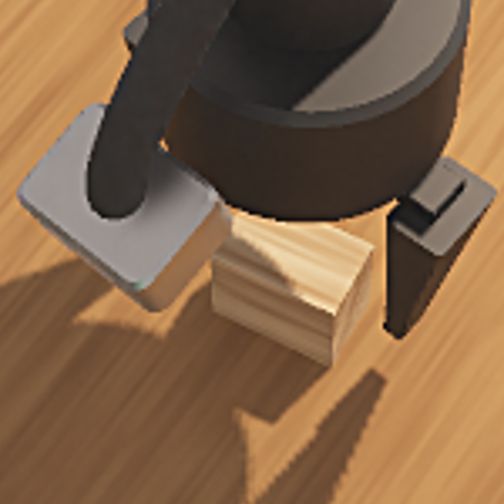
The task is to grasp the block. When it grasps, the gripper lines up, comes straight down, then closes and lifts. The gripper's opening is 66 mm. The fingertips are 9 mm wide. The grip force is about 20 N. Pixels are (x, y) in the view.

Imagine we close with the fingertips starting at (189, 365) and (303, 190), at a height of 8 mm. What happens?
It's held firmly, and lifts cleanly.
